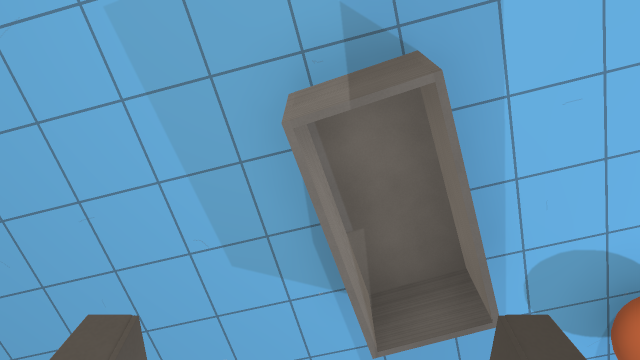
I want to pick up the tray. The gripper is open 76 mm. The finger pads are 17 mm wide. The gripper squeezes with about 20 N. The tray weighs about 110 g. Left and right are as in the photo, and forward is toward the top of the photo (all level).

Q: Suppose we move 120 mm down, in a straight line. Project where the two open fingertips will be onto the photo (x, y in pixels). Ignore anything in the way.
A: [234, 152] and [402, 152]

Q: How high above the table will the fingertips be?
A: 56 mm

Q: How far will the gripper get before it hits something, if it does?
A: All the way
